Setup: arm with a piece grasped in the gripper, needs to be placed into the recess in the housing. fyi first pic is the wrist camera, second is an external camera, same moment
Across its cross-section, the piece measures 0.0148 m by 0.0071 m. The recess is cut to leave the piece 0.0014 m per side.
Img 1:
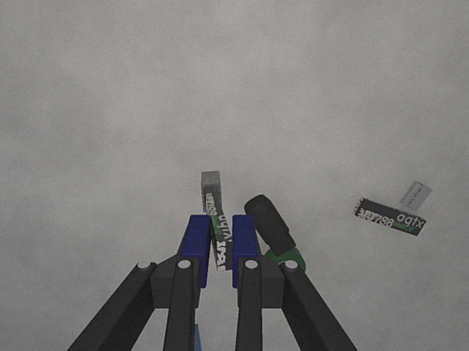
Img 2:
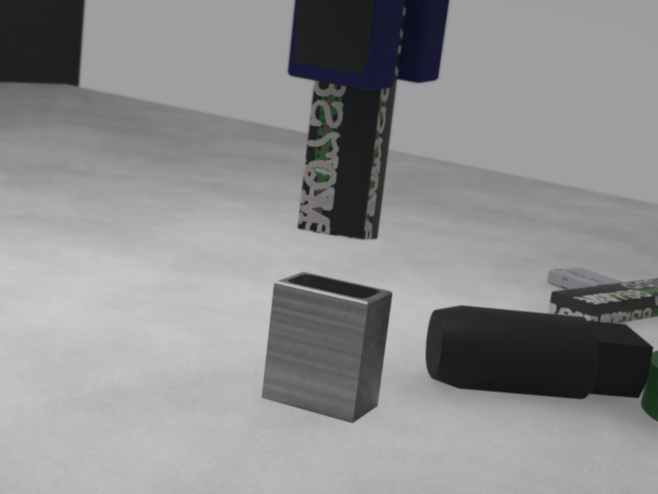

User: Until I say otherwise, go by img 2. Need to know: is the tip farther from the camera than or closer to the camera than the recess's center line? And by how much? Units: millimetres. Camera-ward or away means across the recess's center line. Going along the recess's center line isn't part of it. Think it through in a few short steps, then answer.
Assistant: Img 2: tip at (337, 234), recess at (333, 286)
Img 1: tip at (211, 204), recess at (211, 198)
Let g be the gap along the axis, d the offset away from img 2's camera, and s the offset to the right in img 2
s ≈ -0.6 mm
In img 2 it looks 10.2 mm out along the axis: 0.97 g + 0.24 d = 10.2
In img 1 it looks -0.2 mm across the axis (right is positive): 0.9 d + 0.44 s = -0.2
Solving: g = 10.5 mm, d = 0.1 mm
So: 0.1 mm farther
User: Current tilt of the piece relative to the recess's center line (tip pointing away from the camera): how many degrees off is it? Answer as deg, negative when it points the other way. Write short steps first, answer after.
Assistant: If it were straight, the piece would be seen about 79° from end-on
It's seen about 85° from end-on
Its back end leans 85 - 79 = 6° farther from the camera, so its tip points closer to the camera
So: -6
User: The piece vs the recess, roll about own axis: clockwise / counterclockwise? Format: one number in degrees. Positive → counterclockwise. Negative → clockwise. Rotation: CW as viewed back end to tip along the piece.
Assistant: -3
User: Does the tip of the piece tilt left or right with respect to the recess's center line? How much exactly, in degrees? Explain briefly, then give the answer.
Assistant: Tip at (337, 234)
20 mm back along its center line: (349, 133)
If it were straight, that would be at (349, 133)
The difference has a component of 0.1 px left
At about 5.13 px/mm, that's 0.1 / 5.13 = 0.0 mm
Its back end leans asin(0.0 / 20) = 0° that way
So: 0°
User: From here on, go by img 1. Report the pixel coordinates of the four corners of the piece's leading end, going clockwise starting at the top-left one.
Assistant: (205, 193), (217, 192), (217, 214), (206, 215)
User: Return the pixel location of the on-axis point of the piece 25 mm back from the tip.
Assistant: (216, 222)
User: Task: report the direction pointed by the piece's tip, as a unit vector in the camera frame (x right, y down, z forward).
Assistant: [-0.17, -0.29, 0.94]
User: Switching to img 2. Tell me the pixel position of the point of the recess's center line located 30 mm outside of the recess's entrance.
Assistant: (352, 136)
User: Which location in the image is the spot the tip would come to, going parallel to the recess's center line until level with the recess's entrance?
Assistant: (331, 285)
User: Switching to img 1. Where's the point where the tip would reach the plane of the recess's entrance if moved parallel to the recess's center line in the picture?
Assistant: (211, 197)
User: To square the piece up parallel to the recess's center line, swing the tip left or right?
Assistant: right
